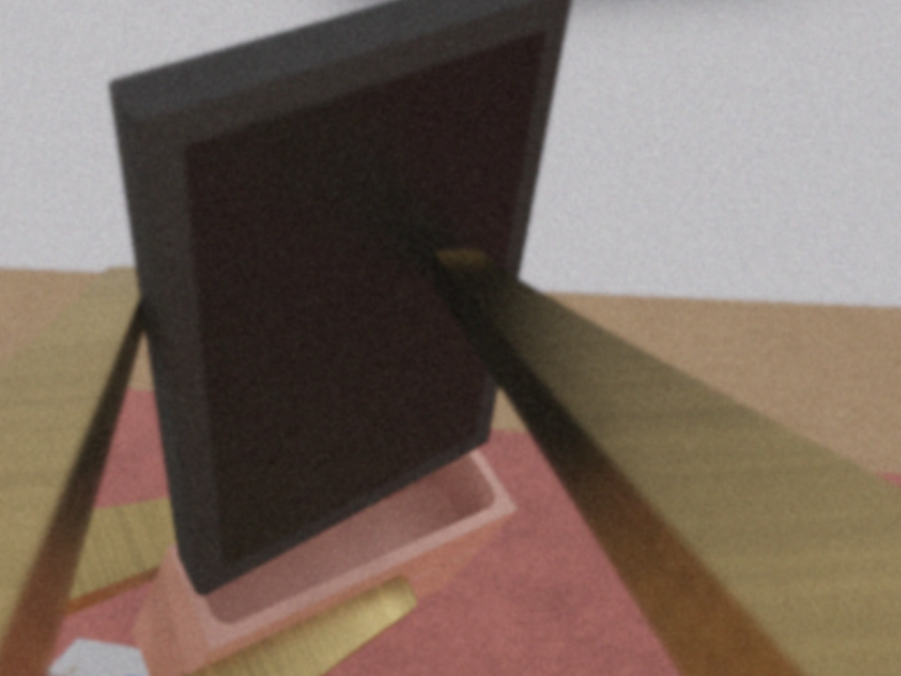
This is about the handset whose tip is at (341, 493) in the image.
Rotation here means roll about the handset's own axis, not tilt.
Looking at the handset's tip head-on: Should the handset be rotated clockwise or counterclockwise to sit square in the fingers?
Counterclockwise

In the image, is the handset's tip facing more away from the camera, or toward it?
Away

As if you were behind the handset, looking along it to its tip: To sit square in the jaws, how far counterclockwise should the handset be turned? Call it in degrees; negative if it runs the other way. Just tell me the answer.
-26
